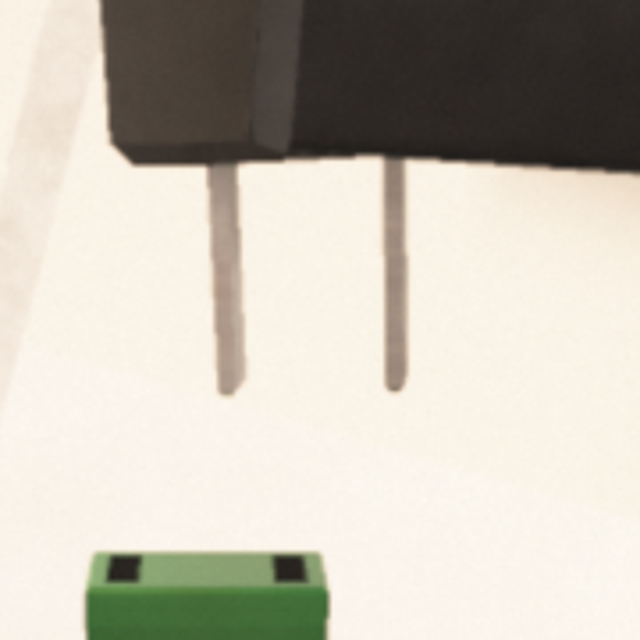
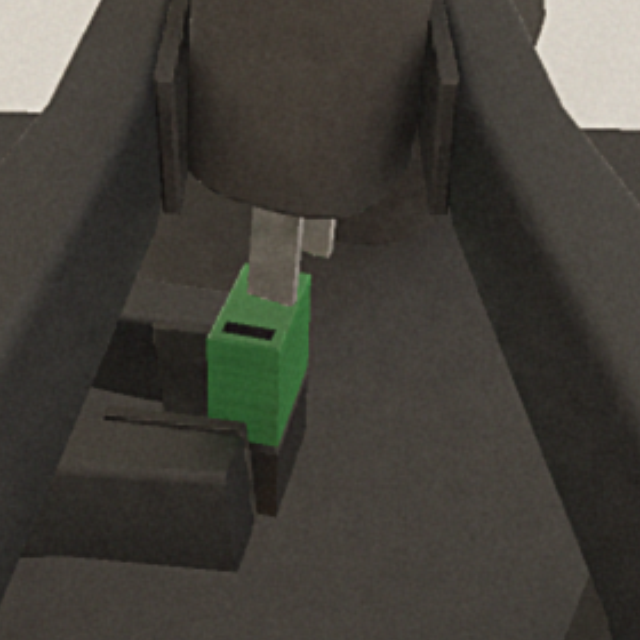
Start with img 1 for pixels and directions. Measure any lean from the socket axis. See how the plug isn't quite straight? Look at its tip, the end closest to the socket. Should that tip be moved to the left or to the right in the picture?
Left
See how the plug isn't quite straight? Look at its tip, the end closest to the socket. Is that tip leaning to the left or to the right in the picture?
Right
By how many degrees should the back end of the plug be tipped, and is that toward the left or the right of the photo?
3°, toward the right.
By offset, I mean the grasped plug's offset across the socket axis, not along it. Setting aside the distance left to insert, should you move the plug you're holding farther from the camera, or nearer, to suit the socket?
Nearer
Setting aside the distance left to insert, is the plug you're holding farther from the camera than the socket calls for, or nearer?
Farther
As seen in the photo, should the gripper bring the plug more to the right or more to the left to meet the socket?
It should bring it more to the left.
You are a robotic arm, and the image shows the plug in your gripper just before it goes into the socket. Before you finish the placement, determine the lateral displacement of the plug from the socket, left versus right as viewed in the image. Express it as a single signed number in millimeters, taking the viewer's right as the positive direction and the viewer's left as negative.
+8 mm
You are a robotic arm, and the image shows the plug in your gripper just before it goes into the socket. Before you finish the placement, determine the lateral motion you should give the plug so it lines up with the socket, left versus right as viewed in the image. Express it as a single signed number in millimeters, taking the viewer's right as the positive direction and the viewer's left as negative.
-8 mm
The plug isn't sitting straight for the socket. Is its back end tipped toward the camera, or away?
Away
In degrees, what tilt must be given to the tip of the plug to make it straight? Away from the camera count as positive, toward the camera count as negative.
+2°
